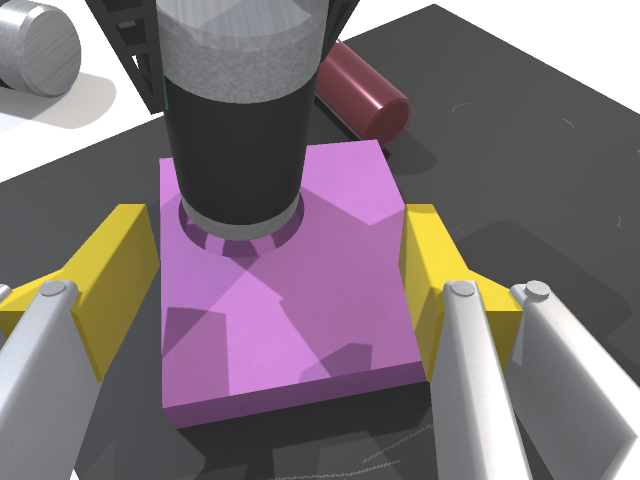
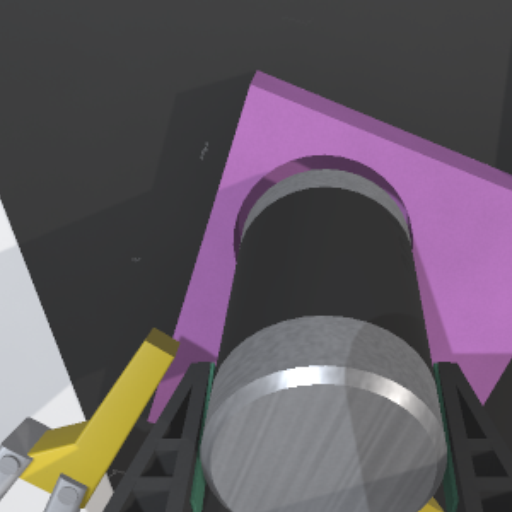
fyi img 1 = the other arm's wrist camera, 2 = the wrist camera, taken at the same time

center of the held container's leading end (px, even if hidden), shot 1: x=241, y=194
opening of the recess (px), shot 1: x=242, y=206
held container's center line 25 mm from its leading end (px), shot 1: x=240, y=148
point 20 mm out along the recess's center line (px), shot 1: x=238, y=168
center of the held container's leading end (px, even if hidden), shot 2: x=325, y=247
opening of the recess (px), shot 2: x=323, y=246
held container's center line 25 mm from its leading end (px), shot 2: x=325, y=299
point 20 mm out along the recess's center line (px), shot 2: x=323, y=277
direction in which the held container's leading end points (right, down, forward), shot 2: [0.01, -0.65, 0.76]
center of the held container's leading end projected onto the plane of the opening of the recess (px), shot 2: x=325, y=240
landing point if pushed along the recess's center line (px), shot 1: x=241, y=203
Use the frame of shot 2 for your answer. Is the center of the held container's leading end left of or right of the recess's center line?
right
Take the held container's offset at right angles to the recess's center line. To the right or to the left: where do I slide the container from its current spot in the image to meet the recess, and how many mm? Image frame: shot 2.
To the left, 0.7 mm
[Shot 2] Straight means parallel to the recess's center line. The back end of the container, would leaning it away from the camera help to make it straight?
No
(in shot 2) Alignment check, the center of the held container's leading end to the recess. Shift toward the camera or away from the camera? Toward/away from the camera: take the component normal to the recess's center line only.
away
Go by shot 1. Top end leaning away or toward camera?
toward
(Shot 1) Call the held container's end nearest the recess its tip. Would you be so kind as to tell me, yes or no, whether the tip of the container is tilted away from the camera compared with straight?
Yes
